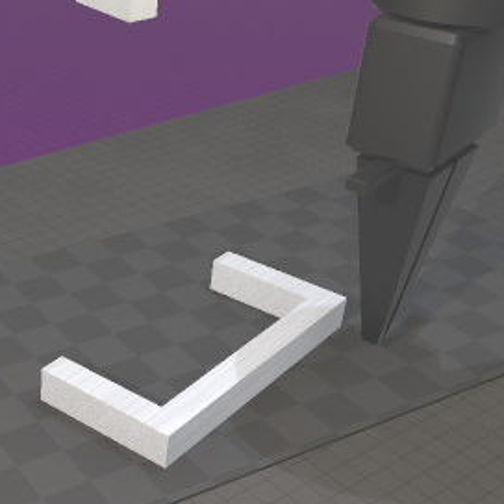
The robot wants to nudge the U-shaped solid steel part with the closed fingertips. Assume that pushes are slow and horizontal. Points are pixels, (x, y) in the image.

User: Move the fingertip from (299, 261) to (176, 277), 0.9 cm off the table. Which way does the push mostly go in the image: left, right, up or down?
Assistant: left

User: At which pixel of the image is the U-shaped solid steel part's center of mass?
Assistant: (223, 357)

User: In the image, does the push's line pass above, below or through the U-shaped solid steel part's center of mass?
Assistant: Above it

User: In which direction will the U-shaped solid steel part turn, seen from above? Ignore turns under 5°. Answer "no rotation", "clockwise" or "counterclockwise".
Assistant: counterclockwise
